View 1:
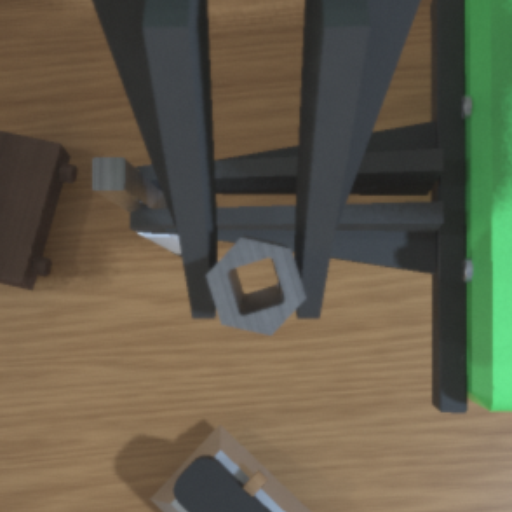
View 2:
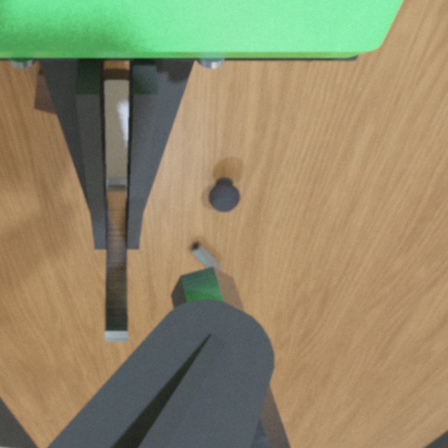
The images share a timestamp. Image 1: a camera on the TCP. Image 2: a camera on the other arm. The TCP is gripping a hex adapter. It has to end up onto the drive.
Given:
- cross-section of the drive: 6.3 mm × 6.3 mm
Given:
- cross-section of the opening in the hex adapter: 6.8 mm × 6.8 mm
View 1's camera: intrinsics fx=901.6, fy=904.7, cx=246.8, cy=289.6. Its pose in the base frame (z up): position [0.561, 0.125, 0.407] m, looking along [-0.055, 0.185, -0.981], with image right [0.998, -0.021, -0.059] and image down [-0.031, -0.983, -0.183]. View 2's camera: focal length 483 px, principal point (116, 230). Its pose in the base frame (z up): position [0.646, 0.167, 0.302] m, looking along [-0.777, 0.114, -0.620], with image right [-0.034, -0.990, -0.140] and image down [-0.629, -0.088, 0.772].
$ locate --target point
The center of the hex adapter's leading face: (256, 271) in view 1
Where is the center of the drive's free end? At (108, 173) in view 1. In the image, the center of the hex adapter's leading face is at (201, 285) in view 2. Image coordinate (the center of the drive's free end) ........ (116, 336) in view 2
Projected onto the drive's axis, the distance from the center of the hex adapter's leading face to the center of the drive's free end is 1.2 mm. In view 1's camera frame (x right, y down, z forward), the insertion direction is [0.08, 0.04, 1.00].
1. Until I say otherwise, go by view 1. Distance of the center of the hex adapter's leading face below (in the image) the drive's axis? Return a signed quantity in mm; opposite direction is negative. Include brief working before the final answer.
Leading end at (256, 271), drive at (108, 173)
Gap along the axis ≈ 1.2 mm
Pushed straight on, it lands at (256, 272)
Its miss has a component of 99.8 px down in the image
Scale that way ≈ 5.27 px/mm
Offset = 99.8 / 5.27 = 18.9 mm
Answer: 18.9

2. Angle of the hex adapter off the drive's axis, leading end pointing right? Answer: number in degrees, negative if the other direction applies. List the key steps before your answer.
Leading end at (256, 271)
30 mm back along its center line: (256, 281)
If it were straight, that would be at (242, 259)
The difference has a component of 13.2 px right
At about 6.49 px/mm, that's 13.2 / 6.49 = 2.0 mm
Its rear end leans asin(2.0 / 30) = 4° that way, so its leading end points left
Answer: -4

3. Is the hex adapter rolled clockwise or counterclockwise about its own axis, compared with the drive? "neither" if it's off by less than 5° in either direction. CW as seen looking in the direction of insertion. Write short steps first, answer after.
Across its leading end, its midline runs from (224, 281) to (287, 262)
Matched to the drive, that would run from (222, 271) to (289, 271)
So it's rolled about 17° counterclockwise
Answer: counterclockwise

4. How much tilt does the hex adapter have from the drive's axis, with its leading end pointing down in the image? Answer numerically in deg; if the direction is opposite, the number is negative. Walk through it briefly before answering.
Leading end at (256, 271)
30 mm back along its center line: (256, 281)
If it were straight, that would be at (242, 259)
The difference has a component of 22.0 px down in the image
At about 6.52 px/mm, that's 22.0 / 6.52 = 3.4 mm
Its rear end leans asin(3.4 / 30) = 7° that way, so its leading end points up in the image
Answer: -7
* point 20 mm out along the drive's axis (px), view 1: (81, 153)
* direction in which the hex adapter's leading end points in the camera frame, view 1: [0.01, -0.07, 1.00]
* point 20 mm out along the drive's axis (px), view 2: (116, 411)
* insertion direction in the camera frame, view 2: [0.00, -0.79, 0.61]
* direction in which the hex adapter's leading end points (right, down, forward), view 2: [-0.11, -0.74, 0.66]
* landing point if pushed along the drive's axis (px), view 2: (200, 280)

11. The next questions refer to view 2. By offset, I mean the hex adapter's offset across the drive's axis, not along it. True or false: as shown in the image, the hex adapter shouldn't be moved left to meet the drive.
False

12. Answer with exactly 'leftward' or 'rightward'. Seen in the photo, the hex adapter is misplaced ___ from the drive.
rightward

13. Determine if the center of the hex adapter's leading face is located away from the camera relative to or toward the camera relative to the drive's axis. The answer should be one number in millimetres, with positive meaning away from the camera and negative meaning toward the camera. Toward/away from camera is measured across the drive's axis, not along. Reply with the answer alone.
-26.7

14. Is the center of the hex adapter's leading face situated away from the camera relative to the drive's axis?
no
